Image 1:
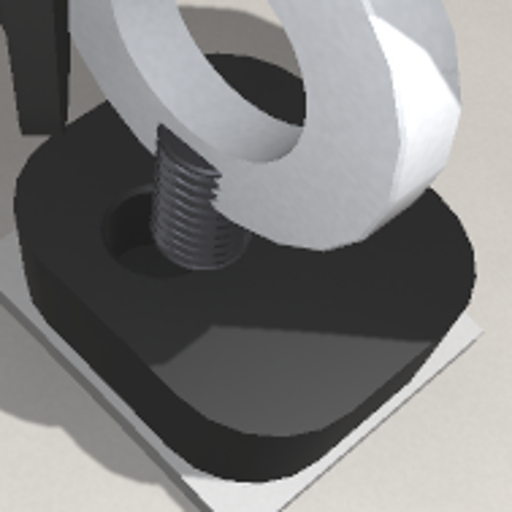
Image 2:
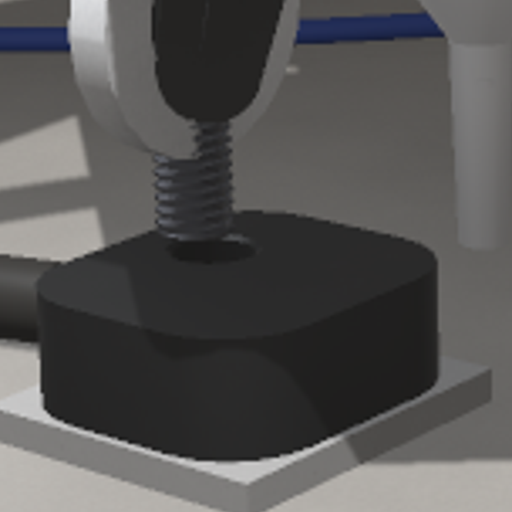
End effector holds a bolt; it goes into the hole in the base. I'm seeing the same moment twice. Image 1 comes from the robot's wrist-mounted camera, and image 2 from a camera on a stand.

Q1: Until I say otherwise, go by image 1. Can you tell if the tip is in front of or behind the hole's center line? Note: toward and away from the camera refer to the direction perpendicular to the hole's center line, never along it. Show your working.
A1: Image 1: tip at (200, 232), hole at (159, 229)
Image 2: tip at (195, 231), hole at (213, 248)
Let g be the gap along the axis, d the offset away from image 1's camera, and s the offset to the right in image 1
s ≈ 4.1 mm
In image 1 it looks 0.2 mm out along the axis: 0.55 g + 0.83 d - 0.03 s = 0.2
In image 2 it looks 2.2 mm out along the axis: 0.95 g - 0.3 s = 2.2
Solving: g = 3.6 mm, d = -2.0 mm
=> in front
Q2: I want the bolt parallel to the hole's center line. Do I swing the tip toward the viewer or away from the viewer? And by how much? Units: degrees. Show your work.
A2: Tip at (200, 232)
30 mm back along its center line: (234, 15)
If it were straight, that would be at (234, 15)
The difference has a component of 0.0 px away from the viewer
At about 8.82 px/mm, that's 0.0 / 8.82 = 0.0 mm
Its top leans asin(0.0 / 30) = 0° that way
=> 0 deg
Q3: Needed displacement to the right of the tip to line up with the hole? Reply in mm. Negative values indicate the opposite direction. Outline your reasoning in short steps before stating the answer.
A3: Tip at (200, 232), hole at (159, 229)
Gap along the axis ≈ 3.6 mm
Pushed straight in, it lands at (197, 251)
Its miss has a component of 40.4 px to the right
Scale that way ≈ 9.85 px/mm
Offset = 40.4 / 9.85 = 4.1 mm
=> -4.1
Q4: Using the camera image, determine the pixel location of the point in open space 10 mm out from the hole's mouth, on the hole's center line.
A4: (164, 173)
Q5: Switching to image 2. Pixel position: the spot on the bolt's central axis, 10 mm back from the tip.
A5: (192, 152)
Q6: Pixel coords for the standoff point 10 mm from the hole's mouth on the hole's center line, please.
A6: (210, 171)
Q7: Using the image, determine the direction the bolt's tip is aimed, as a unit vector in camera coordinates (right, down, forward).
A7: [0.04, 0.97, 0.22]
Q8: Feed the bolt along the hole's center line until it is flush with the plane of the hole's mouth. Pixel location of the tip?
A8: (196, 259)
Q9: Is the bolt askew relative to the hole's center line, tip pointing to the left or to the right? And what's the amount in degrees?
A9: 0 deg
